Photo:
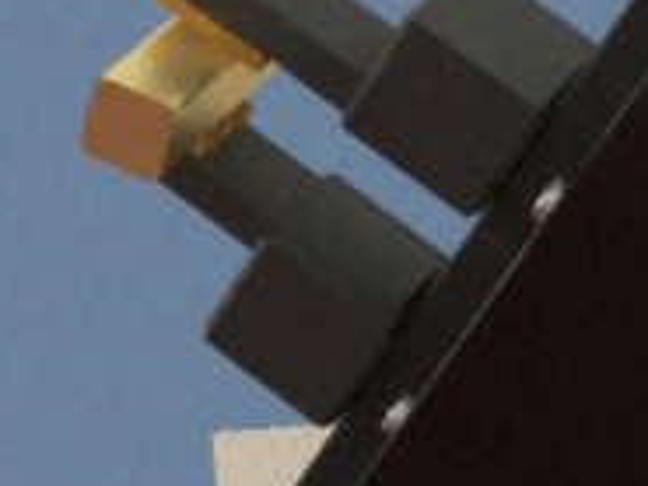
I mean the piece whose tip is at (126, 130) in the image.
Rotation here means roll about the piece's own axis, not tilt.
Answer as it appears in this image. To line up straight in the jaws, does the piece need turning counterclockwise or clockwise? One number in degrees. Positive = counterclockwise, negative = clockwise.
-14

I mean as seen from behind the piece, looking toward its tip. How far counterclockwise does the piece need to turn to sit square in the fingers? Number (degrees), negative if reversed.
+14

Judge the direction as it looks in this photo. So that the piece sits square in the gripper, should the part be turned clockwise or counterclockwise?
Clockwise

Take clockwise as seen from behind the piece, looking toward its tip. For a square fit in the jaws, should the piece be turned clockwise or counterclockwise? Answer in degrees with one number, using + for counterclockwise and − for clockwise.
+14
